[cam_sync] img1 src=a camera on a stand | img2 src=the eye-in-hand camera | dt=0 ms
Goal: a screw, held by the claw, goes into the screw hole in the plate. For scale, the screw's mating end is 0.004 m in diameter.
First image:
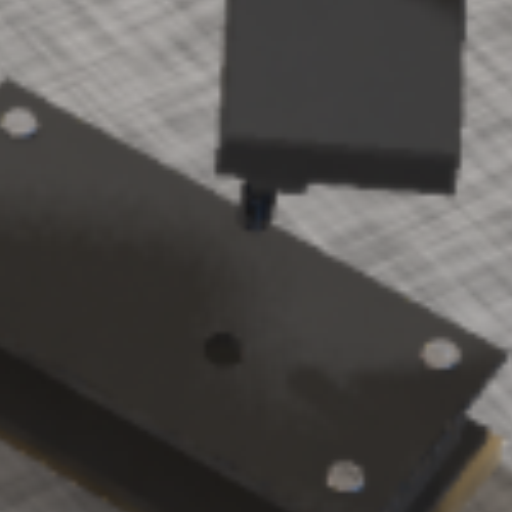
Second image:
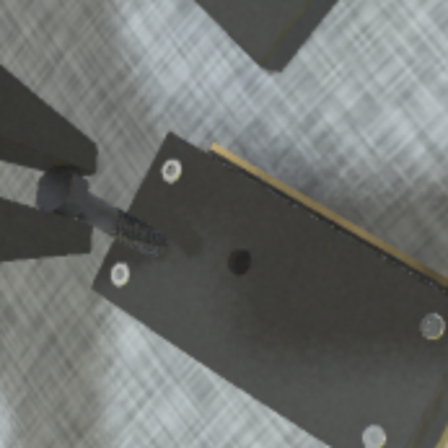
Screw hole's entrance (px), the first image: [224, 349]
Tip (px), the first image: [254, 217]
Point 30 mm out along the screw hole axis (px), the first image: [247, 196]
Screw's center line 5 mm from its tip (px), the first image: [258, 196]
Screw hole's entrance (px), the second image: [239, 261]
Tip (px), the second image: [156, 244]
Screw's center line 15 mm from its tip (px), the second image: [102, 215]
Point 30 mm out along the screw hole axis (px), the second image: [148, 240]
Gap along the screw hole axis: 26 mm
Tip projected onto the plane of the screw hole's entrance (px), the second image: [233, 262]
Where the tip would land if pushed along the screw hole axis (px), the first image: [234, 350]
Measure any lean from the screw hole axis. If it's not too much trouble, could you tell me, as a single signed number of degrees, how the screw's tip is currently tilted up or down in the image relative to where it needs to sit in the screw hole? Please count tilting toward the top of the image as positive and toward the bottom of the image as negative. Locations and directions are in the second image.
-8°
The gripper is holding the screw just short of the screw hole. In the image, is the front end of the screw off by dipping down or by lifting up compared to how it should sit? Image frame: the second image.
down
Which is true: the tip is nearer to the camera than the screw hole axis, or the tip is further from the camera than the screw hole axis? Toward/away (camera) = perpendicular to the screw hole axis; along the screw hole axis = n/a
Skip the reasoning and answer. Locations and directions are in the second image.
Further
